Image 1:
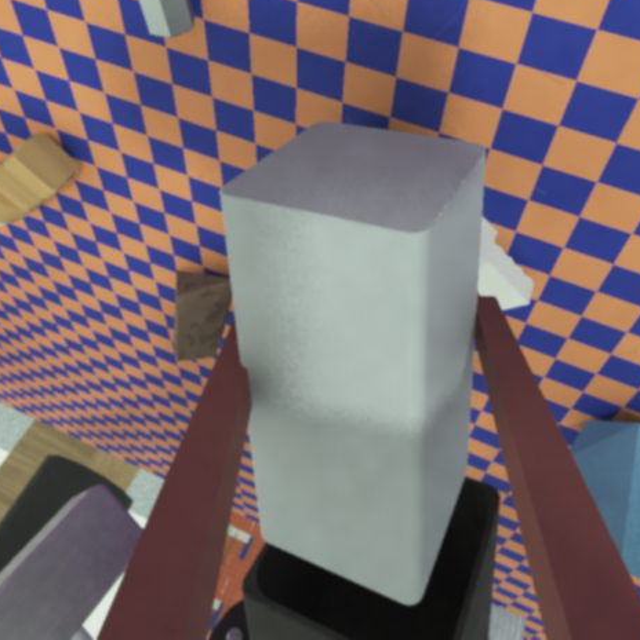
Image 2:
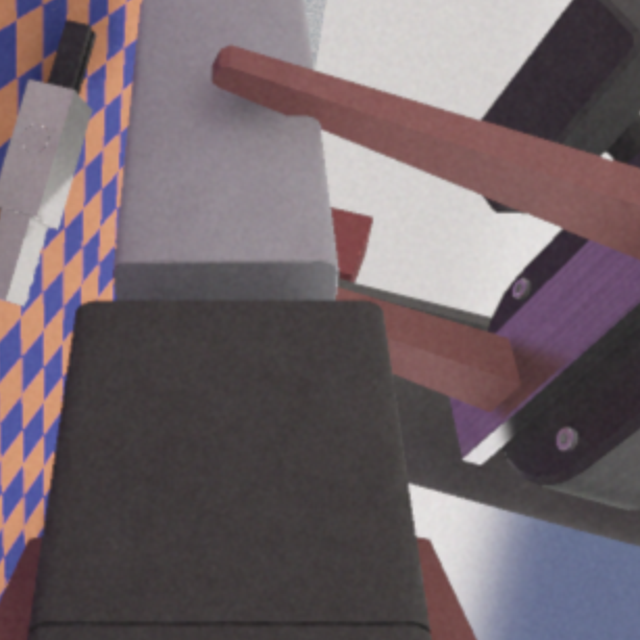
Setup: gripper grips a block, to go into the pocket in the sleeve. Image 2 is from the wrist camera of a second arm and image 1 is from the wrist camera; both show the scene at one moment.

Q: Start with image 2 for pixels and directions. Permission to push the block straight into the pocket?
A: Yes. It's lined up and straight, so guide it straight in.

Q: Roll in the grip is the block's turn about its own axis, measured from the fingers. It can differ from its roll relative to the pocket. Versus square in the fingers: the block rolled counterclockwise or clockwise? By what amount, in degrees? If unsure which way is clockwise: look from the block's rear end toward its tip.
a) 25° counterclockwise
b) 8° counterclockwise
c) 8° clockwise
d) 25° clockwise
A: d
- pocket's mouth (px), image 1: (378, 535)
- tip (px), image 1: (369, 498)
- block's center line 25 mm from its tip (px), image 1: (366, 403)
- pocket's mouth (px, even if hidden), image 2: (229, 394)
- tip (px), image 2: (226, 337)
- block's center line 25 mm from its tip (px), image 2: (224, 227)
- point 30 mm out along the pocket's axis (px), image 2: (229, 254)
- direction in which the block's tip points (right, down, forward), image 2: [0.01, 0.73, -0.68]
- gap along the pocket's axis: 9.5 mm
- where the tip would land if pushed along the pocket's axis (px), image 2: (225, 385)
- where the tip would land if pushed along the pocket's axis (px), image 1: (370, 529)
